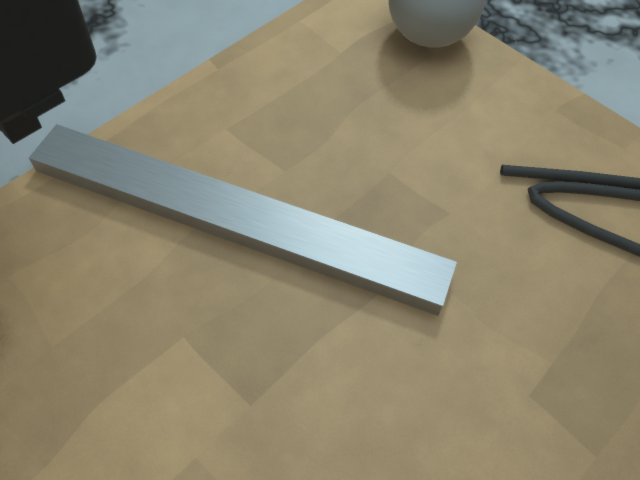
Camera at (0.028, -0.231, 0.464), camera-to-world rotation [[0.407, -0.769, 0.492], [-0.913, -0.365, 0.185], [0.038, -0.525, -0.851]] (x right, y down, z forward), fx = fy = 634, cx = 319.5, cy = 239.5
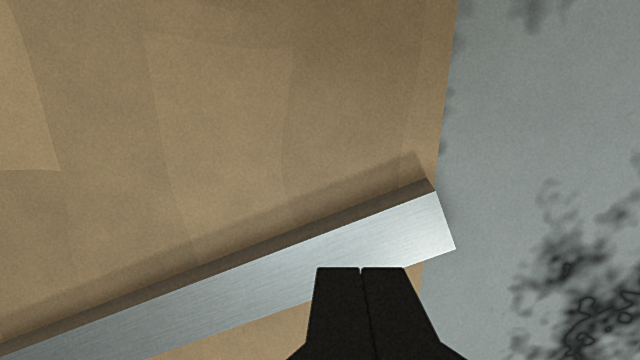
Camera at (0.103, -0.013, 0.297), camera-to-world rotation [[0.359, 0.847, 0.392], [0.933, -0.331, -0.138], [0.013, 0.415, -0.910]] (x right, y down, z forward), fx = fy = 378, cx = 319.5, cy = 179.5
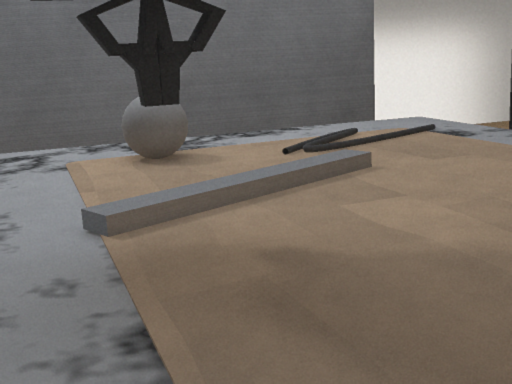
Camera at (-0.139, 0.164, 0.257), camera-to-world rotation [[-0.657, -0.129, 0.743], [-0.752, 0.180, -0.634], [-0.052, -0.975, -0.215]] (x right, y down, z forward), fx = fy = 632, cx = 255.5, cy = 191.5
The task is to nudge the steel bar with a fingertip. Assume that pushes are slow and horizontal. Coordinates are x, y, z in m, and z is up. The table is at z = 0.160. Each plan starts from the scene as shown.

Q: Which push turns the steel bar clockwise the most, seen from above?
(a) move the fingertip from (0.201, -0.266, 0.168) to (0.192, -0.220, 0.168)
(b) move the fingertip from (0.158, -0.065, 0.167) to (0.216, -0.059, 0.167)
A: (b)
